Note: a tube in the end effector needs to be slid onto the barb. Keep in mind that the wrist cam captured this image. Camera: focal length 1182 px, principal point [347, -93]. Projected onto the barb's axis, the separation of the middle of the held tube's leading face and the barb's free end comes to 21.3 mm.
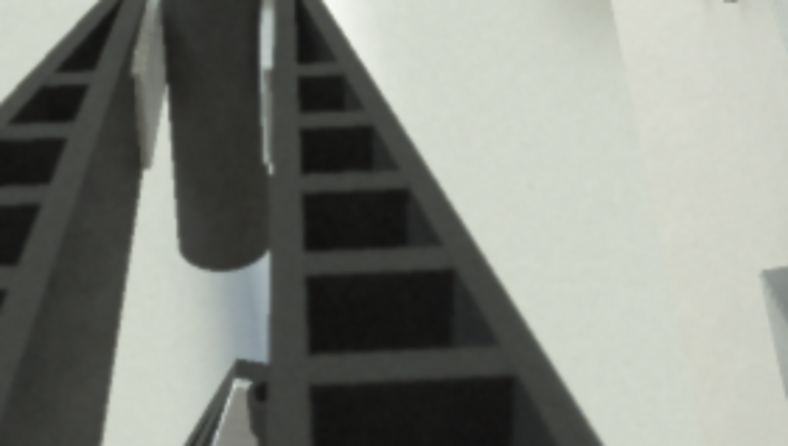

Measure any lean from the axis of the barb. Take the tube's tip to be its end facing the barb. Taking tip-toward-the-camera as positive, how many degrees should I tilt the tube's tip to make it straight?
-3 degrees
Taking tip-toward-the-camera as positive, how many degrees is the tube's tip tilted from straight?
3 degrees
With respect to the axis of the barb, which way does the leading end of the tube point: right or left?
left
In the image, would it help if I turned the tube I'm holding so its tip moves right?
Yes
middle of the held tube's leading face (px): [225, 244]
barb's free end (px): [265, 391]
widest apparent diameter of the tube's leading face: 95 px
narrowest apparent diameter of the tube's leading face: 57 px
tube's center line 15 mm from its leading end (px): [218, 123]
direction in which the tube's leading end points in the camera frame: [0.01, 0.94, 0.35]
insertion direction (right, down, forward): [0.17, 0.88, 0.44]
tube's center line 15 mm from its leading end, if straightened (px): [193, 133]
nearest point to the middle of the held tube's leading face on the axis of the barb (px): [225, 252]
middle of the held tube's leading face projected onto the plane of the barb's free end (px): [265, 382]
